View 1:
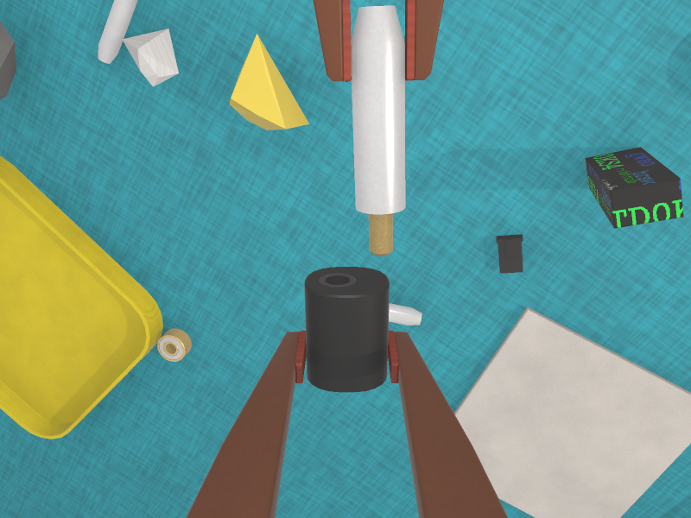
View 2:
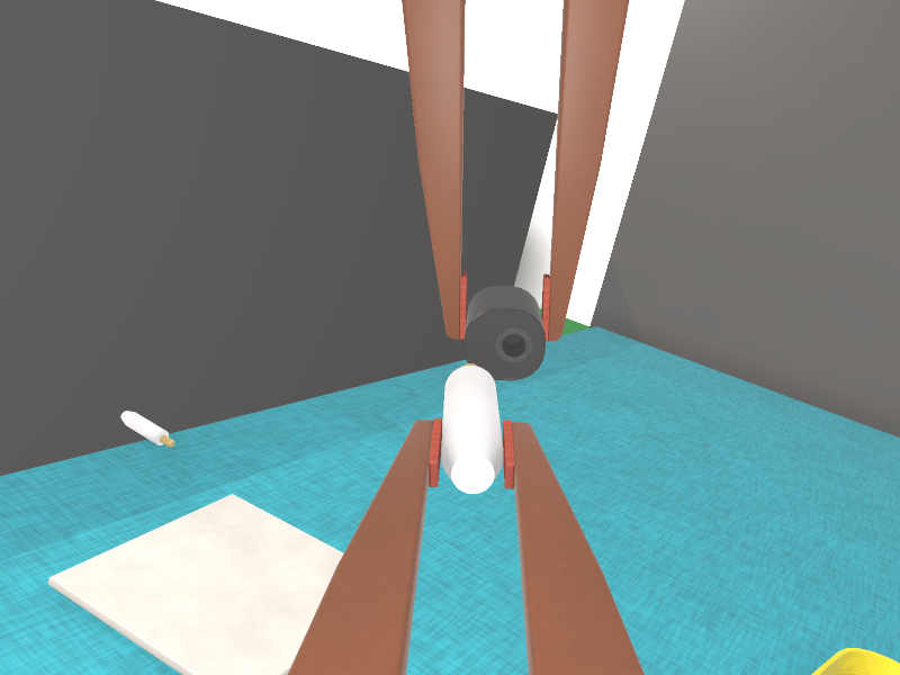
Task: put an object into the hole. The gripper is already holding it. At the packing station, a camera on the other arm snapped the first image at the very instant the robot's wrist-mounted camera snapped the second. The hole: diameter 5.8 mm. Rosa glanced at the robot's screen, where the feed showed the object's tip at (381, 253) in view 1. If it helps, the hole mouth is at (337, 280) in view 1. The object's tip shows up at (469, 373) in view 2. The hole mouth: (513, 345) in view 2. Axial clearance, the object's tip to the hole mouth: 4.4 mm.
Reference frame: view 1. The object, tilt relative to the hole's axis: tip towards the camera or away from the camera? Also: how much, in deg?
0°
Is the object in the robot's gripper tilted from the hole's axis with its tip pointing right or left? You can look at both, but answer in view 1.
Right
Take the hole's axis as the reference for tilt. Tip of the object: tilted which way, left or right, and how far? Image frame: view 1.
2° to the right
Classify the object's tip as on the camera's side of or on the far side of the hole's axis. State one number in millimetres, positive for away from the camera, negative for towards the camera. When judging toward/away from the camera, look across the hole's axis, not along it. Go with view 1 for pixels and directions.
6.0
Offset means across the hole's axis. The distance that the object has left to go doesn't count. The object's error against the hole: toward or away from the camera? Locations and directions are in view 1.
Away
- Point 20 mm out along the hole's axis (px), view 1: (337, 193)
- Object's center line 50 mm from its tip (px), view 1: (377, 20)
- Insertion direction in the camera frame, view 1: [0.00, 0.94, 0.35]
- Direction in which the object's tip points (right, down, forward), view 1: [0.04, 0.93, 0.36]
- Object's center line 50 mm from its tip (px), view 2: (472, 467)
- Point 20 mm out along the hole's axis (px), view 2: (516, 373)
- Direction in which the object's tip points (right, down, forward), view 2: [0.01, -0.29, 0.96]
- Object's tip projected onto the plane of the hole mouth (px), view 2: (470, 367)
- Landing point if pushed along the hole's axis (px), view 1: (380, 270)
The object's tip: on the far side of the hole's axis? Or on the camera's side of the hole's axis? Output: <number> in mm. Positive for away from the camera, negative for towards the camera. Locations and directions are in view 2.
5.5
